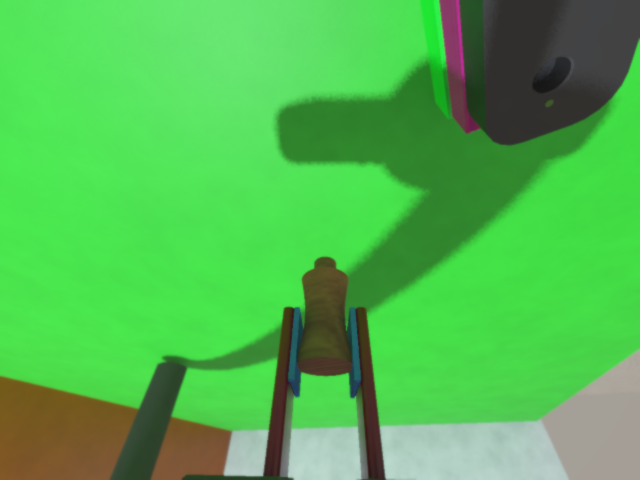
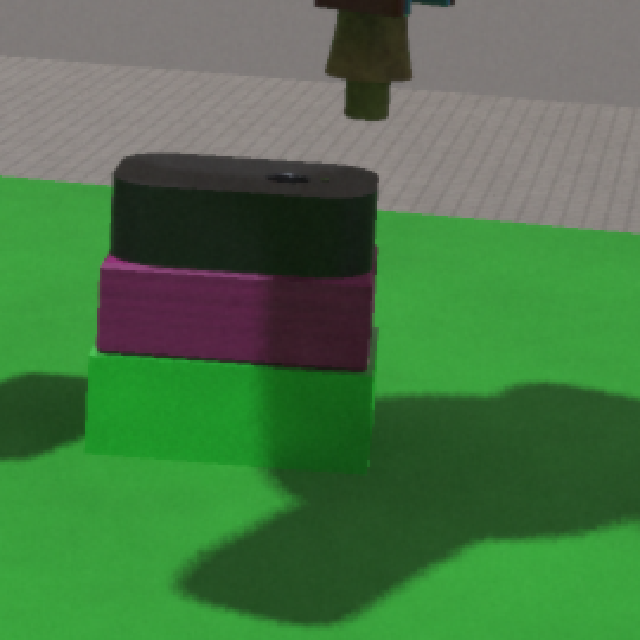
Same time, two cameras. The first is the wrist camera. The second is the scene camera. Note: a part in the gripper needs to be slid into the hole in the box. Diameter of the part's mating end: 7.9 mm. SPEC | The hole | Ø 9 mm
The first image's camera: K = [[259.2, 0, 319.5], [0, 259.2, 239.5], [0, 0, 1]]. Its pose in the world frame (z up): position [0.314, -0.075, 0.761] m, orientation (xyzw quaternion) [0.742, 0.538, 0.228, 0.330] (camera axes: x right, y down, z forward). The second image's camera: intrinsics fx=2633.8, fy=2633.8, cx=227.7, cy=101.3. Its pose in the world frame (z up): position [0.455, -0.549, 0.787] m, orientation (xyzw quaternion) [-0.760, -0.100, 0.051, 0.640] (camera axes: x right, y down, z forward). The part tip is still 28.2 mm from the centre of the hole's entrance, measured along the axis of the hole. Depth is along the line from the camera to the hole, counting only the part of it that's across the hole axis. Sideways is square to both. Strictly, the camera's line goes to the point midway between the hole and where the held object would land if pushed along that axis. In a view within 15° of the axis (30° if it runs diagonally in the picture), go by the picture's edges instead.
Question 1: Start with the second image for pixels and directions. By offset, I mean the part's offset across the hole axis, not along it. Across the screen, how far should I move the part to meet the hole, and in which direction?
14 mm to the left

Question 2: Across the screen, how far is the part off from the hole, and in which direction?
14 mm to the right
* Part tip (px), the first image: (325, 263)

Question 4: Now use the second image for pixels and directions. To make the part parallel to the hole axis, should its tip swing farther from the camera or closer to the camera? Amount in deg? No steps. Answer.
0 degrees
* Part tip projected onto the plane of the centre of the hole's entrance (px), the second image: (356, 272)
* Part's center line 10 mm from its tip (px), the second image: (369, 60)
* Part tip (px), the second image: (366, 116)
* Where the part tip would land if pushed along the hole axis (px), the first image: (325, 210)
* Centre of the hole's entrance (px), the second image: (287, 178)

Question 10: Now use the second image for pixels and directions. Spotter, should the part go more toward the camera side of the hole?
No
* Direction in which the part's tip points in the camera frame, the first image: [0.02, -0.73, 0.68]

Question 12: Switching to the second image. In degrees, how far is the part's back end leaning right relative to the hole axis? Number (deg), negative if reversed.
0
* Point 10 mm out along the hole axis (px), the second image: (290, 130)
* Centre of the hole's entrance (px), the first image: (552, 76)
